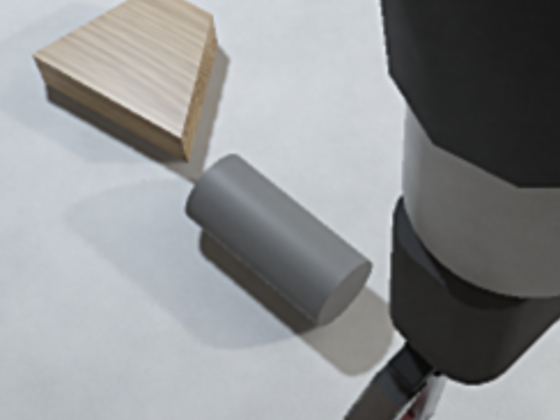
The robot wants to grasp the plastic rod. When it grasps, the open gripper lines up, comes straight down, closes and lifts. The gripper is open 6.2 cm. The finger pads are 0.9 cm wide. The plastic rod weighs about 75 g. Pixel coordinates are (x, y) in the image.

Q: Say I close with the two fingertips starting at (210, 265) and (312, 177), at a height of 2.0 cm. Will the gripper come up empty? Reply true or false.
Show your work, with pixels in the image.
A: Way in: clear.
The fingers overlap it by 1.7 cm from their tips.
Width at the pads: 3.6 cm
Once gripped, the pads press on it about 5° from head-on.
Weight: about 75 g
Center of mass: (278, 239), 1.1 cm horizontally from the middle of where it's gripped
The pads can hold that.
Answer: false
